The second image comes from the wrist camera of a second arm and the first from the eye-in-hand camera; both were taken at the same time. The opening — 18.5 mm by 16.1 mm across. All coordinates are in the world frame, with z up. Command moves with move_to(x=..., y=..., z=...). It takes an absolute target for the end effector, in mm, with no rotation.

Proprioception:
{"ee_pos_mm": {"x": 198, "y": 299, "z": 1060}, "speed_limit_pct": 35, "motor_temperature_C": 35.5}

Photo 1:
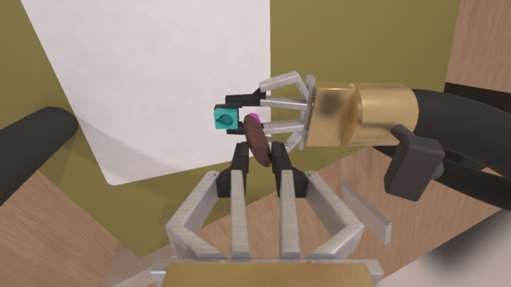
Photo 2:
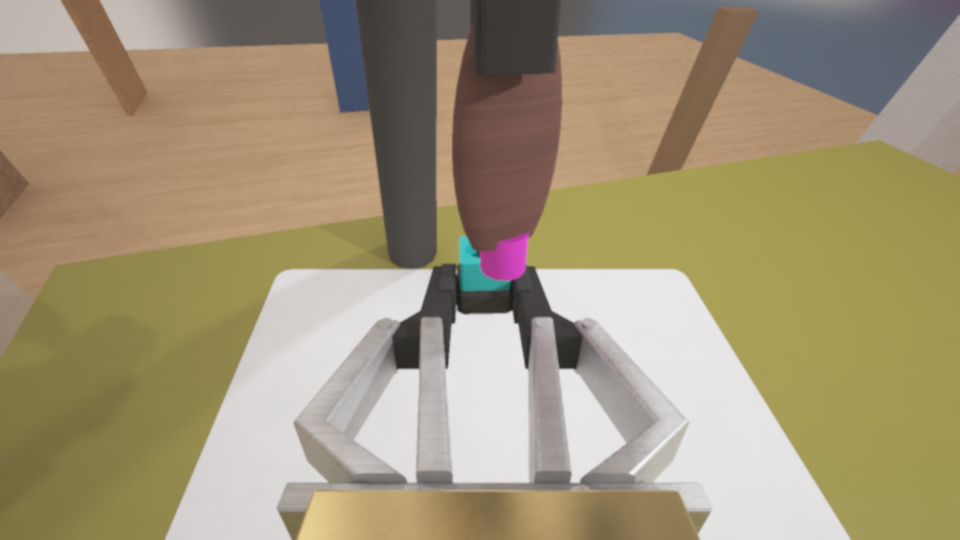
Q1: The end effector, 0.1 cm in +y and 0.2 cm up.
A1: move_to(x=198, y=300, z=1062)
